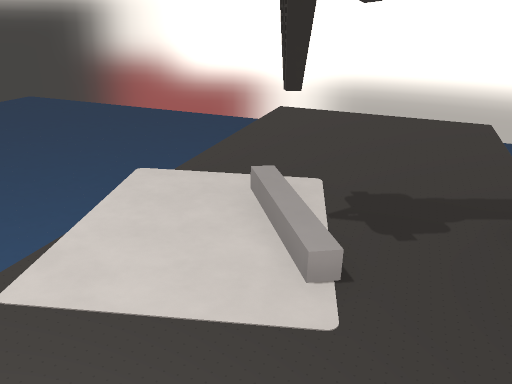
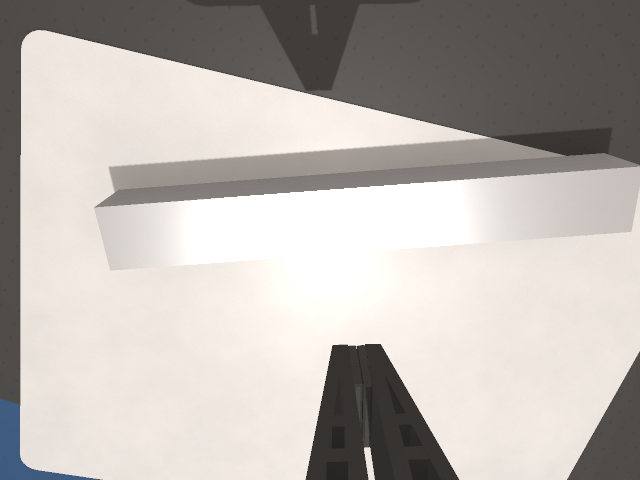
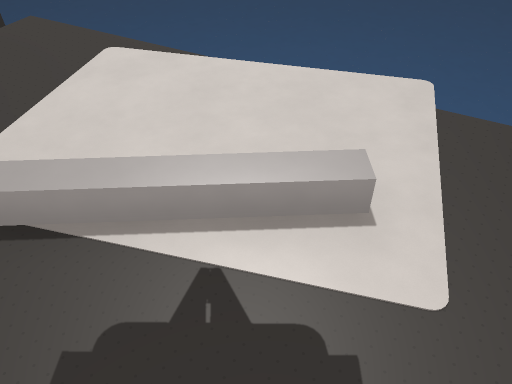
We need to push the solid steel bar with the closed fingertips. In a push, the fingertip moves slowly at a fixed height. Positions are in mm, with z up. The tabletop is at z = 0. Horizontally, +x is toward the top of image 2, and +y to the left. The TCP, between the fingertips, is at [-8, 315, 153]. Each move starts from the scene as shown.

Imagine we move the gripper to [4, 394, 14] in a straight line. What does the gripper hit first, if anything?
The solid steel bar

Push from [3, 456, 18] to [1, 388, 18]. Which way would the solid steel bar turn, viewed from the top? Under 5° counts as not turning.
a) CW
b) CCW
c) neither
c

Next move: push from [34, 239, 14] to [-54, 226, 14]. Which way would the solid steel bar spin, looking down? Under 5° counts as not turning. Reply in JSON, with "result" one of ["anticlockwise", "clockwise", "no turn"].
{"result": "clockwise"}

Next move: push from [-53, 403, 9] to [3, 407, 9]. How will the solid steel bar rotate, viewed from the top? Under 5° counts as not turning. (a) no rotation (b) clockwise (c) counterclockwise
b

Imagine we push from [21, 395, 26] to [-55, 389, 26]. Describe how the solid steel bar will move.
It slides, and turns counterclockwise by about 25° (seen from above).

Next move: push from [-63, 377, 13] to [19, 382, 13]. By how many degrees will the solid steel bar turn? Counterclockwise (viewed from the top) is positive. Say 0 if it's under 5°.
-24
